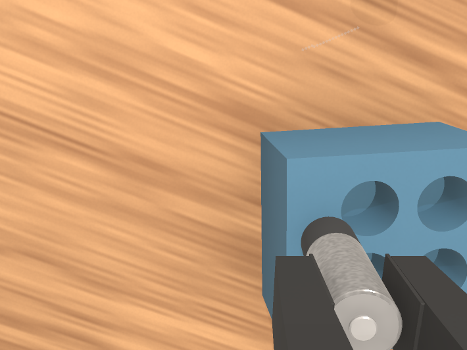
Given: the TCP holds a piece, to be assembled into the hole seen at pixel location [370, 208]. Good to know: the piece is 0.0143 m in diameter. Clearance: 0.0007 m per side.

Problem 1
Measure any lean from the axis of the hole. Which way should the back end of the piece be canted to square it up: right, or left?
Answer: It should be canted right.
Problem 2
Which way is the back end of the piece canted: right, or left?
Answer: It's canted left.
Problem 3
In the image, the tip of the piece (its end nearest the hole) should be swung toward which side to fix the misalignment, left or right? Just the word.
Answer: left
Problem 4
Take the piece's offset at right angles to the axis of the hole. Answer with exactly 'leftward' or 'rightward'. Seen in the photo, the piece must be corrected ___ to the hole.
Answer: rightward
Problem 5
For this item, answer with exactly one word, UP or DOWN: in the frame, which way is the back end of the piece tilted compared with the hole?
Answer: UP
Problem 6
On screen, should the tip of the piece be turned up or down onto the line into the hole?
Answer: up
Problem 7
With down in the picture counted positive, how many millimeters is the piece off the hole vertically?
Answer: 8 mm
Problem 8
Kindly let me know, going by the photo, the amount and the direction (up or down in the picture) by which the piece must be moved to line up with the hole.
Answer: Up, 8 mm
